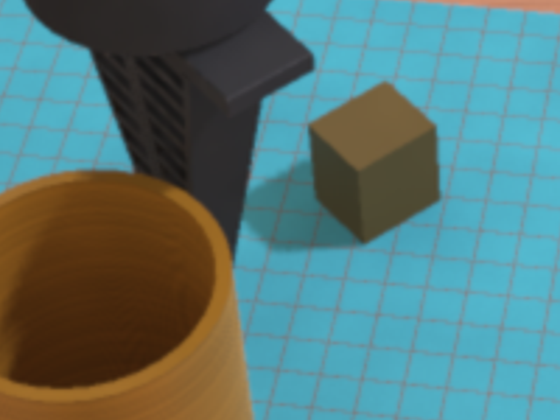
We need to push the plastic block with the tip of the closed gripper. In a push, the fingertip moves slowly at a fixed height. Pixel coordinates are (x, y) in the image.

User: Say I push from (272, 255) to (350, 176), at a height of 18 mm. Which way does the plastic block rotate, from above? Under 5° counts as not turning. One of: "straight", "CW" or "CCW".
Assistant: straight
